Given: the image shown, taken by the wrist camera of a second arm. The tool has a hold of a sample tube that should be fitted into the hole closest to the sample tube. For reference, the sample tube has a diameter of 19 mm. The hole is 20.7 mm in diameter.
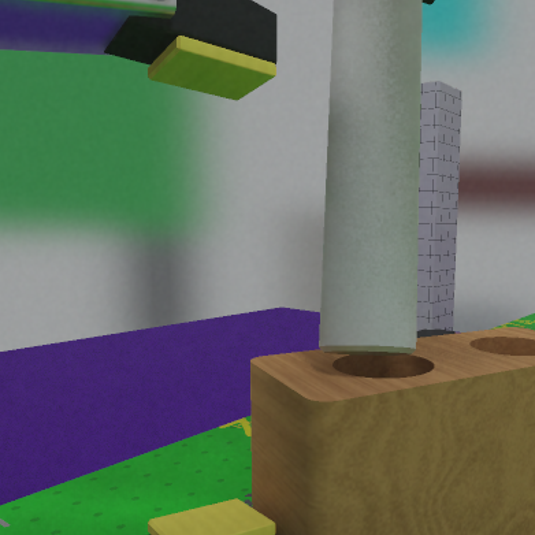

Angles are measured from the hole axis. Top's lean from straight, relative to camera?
16.1° away from the camera.

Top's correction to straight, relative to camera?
16.1° toward the camera.

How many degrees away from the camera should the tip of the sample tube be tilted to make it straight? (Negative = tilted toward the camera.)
16.1°

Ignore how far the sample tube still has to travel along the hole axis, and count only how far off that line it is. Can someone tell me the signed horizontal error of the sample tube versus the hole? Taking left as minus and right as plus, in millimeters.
-3.2 mm

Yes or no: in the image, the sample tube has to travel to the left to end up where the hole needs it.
No

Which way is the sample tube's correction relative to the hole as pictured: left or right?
Right

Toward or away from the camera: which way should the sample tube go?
Away from the camera
